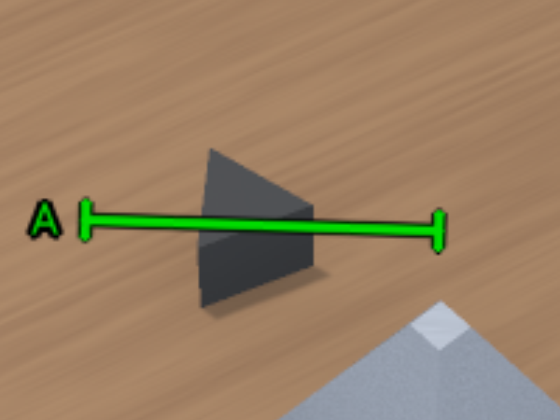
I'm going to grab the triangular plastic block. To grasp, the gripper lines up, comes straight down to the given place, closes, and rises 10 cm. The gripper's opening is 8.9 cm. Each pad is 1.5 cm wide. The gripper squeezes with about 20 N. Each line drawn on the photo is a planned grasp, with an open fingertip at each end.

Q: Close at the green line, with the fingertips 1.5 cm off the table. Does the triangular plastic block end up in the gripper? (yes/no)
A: yes
